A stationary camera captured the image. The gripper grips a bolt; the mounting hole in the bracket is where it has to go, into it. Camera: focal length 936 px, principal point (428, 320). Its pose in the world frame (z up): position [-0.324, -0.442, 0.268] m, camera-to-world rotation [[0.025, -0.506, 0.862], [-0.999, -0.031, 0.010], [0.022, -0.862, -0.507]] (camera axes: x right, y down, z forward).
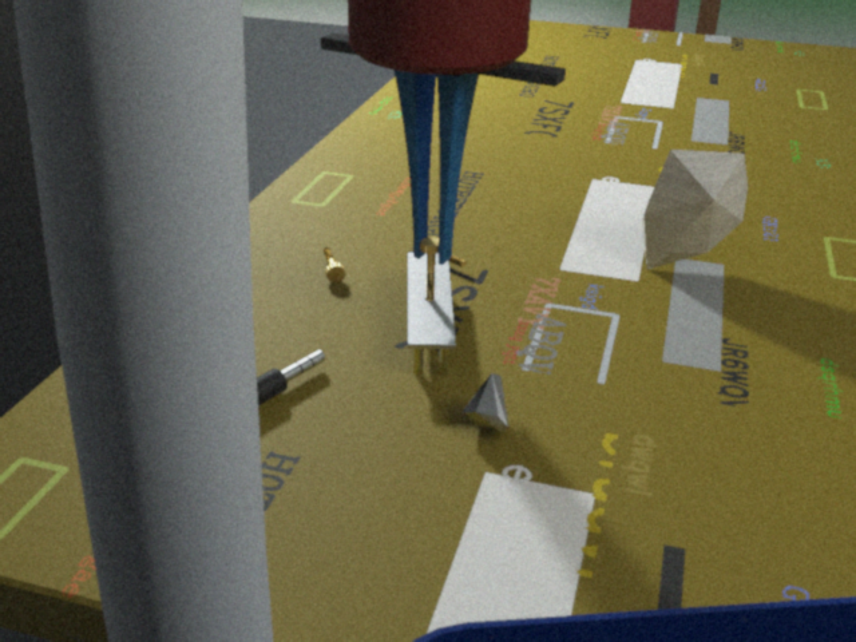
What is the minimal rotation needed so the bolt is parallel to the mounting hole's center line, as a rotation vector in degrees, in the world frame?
[0, 0, 0]

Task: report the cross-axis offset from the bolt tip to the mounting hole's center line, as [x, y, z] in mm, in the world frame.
[0.0, 0.6, 0.0]

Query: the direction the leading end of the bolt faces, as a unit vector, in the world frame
[0.00, 0.00, -1.00]

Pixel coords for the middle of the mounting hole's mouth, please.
(429, 299)

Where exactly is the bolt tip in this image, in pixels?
(430, 299)

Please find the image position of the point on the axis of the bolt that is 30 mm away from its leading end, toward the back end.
(431, 249)

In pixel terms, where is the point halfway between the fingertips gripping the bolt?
(432, 258)

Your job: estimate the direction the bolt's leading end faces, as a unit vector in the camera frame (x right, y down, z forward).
[-0.02, 0.86, 0.51]

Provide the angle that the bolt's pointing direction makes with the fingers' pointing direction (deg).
0°

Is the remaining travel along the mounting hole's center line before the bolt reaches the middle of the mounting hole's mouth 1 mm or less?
yes

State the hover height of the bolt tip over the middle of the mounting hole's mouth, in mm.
0.2 mm

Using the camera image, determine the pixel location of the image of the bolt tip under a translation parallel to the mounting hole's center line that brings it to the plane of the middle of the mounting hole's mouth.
(430, 299)
